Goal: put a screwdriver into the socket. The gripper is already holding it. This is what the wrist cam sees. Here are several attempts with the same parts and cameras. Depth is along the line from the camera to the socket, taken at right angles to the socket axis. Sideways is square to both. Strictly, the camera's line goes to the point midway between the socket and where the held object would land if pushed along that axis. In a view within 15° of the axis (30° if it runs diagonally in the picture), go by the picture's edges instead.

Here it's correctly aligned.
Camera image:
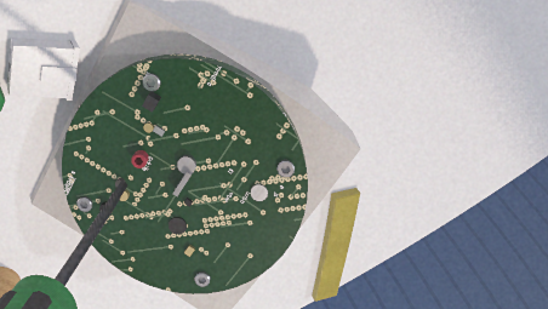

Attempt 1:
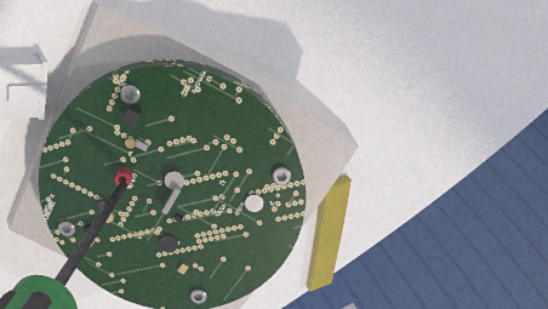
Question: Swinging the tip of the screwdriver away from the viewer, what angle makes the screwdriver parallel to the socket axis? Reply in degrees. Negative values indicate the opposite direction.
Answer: -1

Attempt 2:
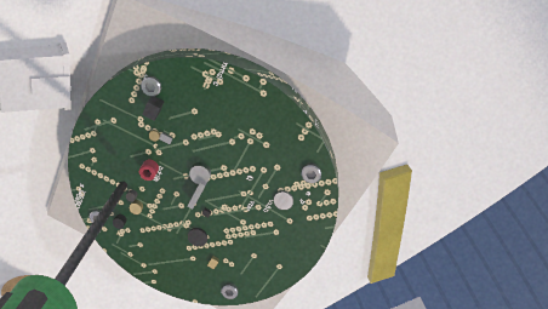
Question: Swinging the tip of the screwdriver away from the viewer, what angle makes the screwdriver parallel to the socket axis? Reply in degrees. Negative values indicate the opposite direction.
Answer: -9

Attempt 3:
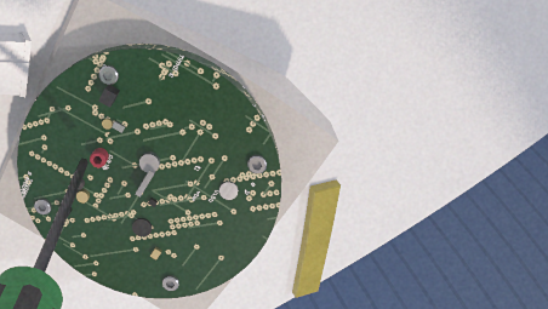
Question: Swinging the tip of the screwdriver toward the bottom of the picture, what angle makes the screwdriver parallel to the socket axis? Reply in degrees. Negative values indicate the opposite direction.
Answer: 2

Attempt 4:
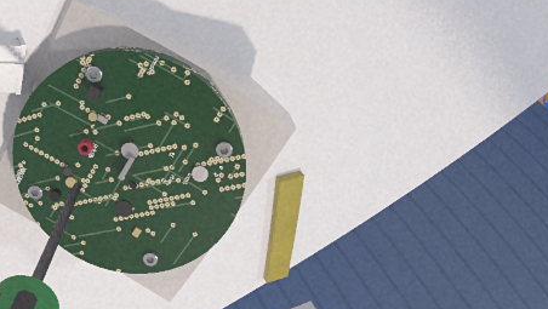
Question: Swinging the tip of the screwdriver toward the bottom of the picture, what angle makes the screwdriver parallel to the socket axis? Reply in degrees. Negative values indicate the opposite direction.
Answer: -1

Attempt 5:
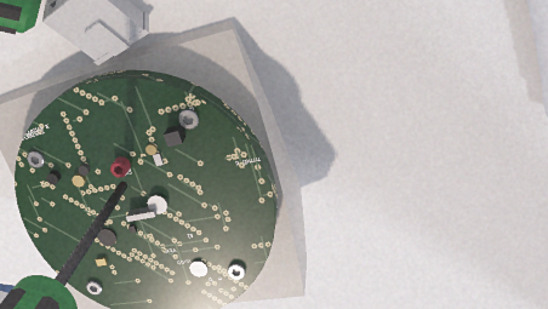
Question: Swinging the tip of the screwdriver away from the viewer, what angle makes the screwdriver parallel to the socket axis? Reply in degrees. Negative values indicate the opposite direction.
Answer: -5

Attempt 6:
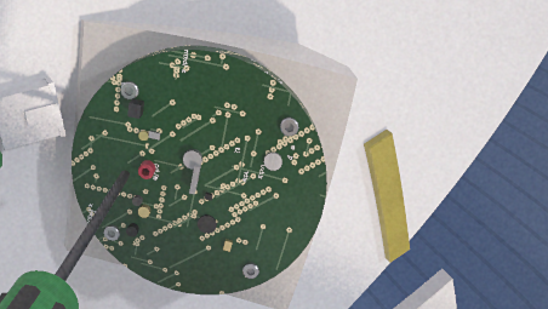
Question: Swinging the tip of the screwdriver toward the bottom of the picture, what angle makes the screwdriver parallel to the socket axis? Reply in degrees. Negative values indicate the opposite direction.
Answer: 2

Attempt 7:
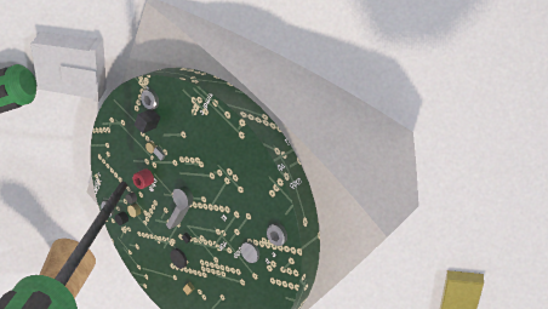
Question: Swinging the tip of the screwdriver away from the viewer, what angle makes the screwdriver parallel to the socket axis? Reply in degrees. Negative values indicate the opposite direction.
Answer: -33
